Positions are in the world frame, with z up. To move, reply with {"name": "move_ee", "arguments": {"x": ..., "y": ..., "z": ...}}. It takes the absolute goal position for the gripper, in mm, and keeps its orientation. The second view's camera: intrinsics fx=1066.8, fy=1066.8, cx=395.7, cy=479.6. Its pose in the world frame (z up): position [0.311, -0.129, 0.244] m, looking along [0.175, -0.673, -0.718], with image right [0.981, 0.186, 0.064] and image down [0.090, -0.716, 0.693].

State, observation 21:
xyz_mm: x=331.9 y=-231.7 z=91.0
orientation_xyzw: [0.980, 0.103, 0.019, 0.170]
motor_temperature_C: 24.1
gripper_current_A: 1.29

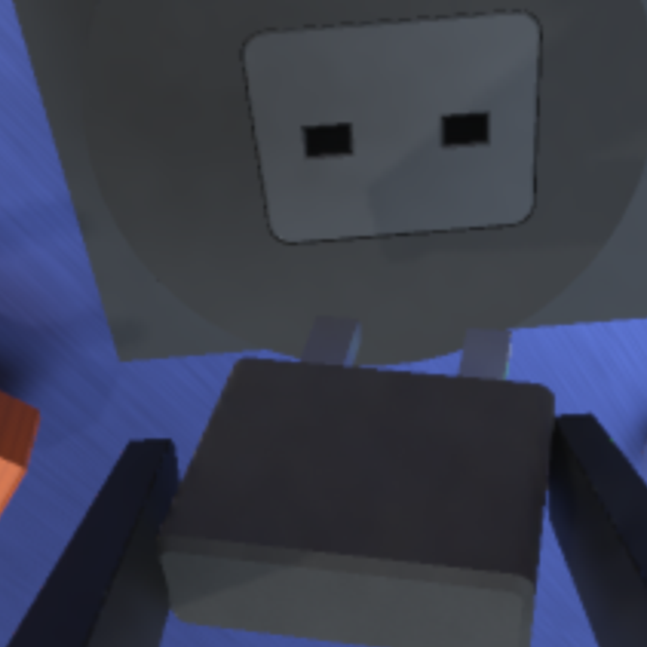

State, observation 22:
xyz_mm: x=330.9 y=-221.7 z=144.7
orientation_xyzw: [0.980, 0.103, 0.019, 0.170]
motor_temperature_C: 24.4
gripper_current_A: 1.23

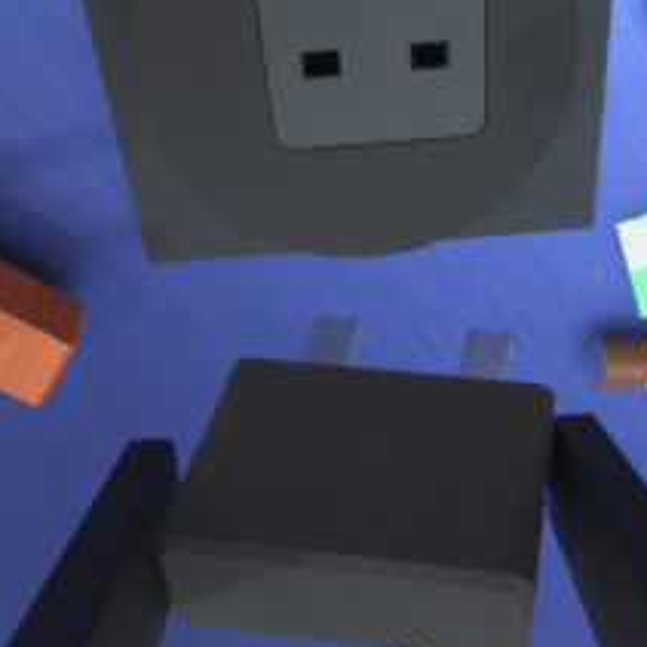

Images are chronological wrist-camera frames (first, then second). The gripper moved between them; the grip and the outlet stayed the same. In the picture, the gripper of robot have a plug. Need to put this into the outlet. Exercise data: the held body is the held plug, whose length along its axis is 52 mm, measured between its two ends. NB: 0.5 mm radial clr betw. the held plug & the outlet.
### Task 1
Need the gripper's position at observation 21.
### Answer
x=331.9 y=-231.7 z=91.0
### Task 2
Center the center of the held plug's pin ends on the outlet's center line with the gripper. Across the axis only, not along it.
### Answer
{"name": "move_ee", "arguments": {"x": 329.3, "y": -218.7, "z": 144.7}}
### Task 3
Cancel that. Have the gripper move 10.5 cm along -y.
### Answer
{"name": "move_ee", "arguments": {"x": 330.9, "y": -326.7, "z": 144.7}}
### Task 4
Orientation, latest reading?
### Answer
[0.980, 0.103, 0.019, 0.170]
